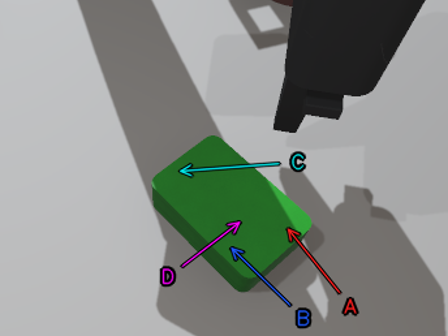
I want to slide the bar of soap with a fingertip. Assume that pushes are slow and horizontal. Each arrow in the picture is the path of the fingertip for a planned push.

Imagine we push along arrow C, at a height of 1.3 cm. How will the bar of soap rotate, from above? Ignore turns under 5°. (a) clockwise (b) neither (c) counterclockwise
c
